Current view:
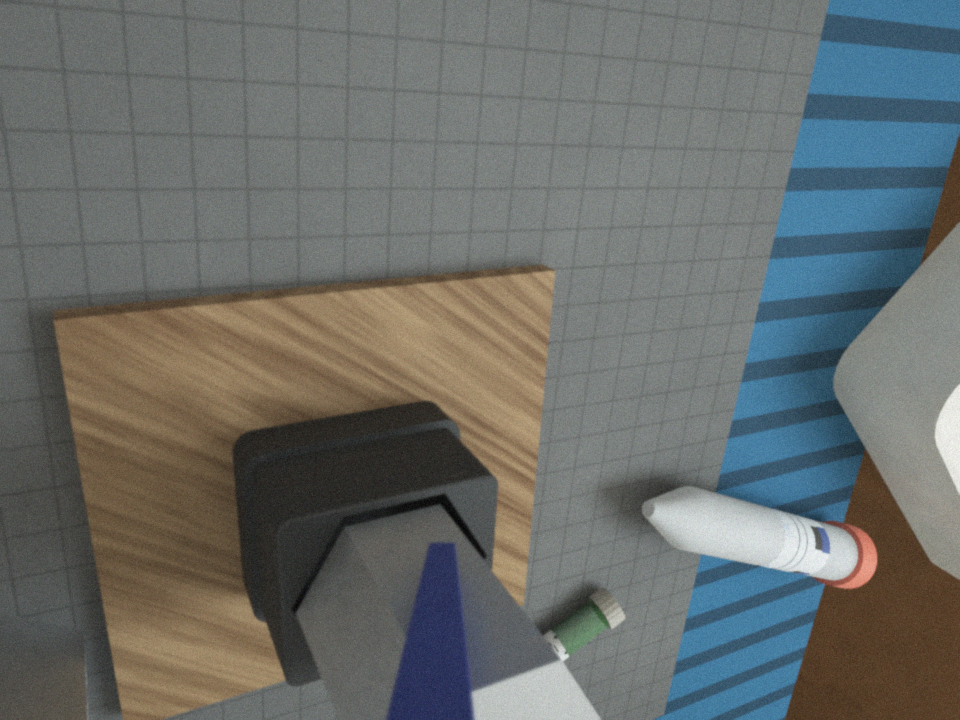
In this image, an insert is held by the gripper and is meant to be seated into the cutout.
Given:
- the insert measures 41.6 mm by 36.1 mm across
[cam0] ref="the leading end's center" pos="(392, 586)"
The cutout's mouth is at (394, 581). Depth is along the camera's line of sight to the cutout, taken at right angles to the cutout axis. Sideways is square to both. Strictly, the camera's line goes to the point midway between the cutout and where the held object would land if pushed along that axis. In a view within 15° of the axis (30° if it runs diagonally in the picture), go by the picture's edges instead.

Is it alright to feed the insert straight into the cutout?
Yes. It's lined up and straight, so guide it straight in.
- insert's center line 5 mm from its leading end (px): (401, 601)
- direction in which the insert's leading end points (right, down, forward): [-0.44, -0.37, 0.82]
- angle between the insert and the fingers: 27°
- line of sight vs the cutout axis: 44°
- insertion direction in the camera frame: [-0.44, -0.36, 0.82]
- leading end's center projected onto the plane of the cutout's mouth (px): (390, 582)
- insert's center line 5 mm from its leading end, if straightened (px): (401, 601)
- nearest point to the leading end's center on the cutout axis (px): (397, 585)
